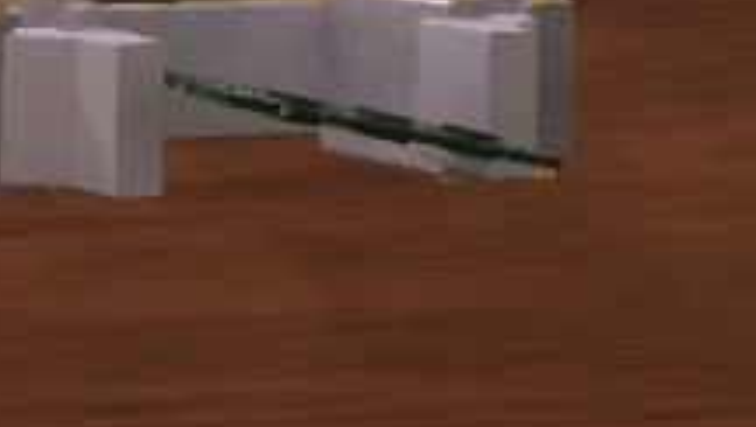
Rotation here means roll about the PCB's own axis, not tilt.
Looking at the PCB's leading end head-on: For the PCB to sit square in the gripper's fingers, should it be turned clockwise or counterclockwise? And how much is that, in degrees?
counterclockwise, 12°
